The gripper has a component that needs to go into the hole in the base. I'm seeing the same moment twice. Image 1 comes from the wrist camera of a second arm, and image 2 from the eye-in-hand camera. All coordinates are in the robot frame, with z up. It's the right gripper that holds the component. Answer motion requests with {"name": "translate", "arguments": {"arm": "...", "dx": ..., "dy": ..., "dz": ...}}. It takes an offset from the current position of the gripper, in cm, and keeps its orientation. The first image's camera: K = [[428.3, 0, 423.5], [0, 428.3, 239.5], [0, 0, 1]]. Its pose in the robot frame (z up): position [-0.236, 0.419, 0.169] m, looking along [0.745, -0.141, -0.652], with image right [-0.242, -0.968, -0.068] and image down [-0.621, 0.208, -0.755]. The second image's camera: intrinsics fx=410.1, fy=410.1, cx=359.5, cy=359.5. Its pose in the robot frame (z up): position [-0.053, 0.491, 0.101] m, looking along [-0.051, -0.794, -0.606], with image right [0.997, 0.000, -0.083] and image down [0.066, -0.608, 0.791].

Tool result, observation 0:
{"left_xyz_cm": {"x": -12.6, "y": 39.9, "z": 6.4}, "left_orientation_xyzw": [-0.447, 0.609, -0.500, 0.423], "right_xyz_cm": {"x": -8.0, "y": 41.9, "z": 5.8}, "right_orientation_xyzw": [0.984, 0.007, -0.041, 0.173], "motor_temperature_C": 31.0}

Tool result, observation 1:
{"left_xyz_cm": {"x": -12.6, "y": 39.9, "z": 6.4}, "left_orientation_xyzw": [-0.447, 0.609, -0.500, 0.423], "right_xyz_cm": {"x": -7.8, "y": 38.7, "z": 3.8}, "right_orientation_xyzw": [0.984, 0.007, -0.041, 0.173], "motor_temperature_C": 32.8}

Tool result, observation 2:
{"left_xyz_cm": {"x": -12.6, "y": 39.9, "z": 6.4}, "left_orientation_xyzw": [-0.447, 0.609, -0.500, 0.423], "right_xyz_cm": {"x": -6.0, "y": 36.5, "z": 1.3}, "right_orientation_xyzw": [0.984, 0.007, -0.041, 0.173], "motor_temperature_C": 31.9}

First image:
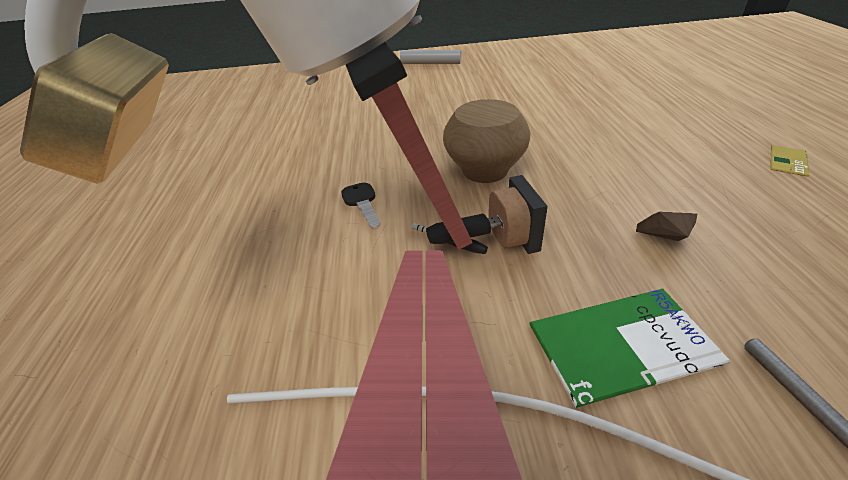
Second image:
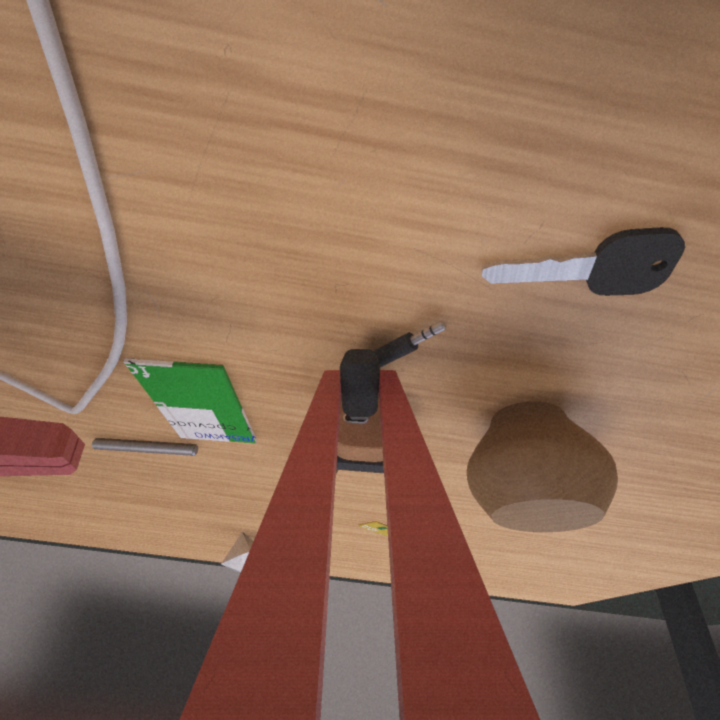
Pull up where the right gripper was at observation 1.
{"x": -7.8, "y": 38.7, "z": 3.8}
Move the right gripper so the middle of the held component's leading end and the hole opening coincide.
{"name": "translate", "arguments": {"arm": "right", "dx": -0.2, "dy": 0.0, "dz": 0.1}}
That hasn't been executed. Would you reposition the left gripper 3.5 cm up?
{"name": "translate", "arguments": {"arm": "left", "dx": 0.0, "dy": 0.0, "dz": 3.5}}
